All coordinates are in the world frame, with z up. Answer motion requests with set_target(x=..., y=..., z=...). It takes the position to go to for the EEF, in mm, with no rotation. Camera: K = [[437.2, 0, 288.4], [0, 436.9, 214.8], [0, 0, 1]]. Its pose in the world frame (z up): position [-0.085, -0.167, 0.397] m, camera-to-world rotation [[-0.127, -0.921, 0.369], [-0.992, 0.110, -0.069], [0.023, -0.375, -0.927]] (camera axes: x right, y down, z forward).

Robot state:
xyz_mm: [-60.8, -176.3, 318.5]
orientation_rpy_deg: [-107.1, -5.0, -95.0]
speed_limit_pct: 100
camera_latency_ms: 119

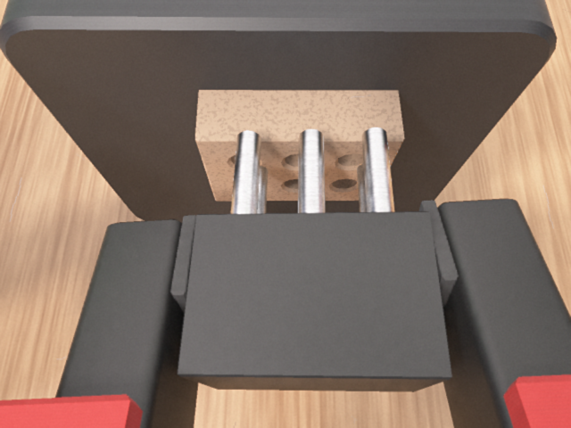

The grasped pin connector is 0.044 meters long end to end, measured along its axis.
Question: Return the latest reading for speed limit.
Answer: 100%
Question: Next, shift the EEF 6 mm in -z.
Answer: set_target(x=-60.8, y=-176.3, z=312.5)
